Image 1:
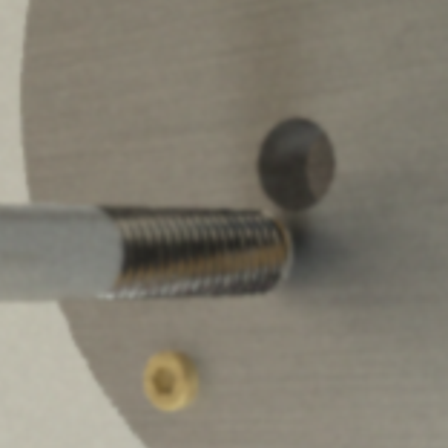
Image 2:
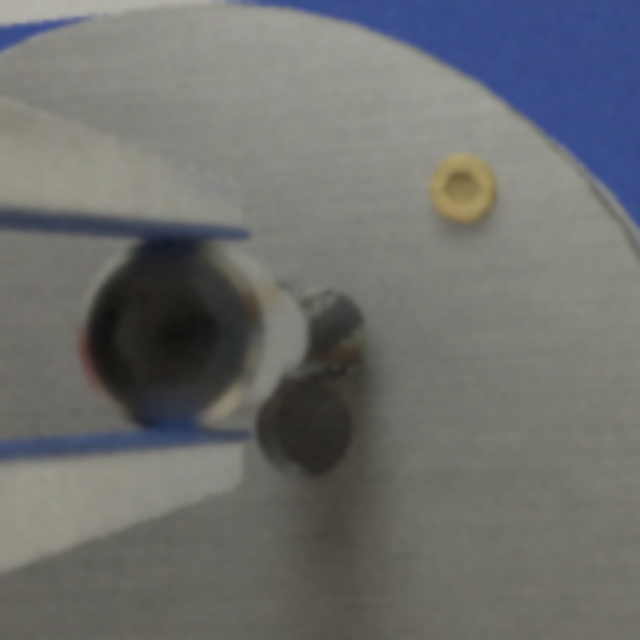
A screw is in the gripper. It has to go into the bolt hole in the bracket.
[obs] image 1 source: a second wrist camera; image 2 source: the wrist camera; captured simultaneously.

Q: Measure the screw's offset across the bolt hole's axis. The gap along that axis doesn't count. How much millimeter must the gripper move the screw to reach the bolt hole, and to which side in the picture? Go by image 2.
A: 2.2 mm to the left
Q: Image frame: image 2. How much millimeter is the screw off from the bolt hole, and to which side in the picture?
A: 2.2 mm to the right
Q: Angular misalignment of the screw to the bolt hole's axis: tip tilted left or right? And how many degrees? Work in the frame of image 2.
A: 0°
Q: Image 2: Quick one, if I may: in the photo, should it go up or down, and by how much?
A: Down, 7.9 mm
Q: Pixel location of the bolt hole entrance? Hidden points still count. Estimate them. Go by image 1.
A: [295, 164]
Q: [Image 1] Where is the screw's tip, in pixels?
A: [257, 252]
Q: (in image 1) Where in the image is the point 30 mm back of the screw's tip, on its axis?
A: [33, 252]
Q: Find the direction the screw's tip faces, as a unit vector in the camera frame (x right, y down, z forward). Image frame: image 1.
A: [0.72, 0.00, 0.69]
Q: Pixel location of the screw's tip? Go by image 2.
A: [321, 334]
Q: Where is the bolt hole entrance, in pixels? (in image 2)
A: [303, 428]
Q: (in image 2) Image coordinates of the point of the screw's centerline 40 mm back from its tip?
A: [199, 334]
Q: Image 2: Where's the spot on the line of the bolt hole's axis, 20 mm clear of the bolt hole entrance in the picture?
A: [248, 439]
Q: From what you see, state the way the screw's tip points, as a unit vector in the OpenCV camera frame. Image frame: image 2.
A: [0.26, 0.00, 0.97]
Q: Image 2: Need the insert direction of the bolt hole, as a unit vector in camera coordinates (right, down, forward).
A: [0.26, 0.00, 0.97]
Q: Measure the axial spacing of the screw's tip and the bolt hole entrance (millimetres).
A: 2.7 mm
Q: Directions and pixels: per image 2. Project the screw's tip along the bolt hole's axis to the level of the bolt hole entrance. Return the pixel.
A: [328, 334]
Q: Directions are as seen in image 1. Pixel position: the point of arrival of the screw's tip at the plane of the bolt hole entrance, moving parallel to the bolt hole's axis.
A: [275, 252]
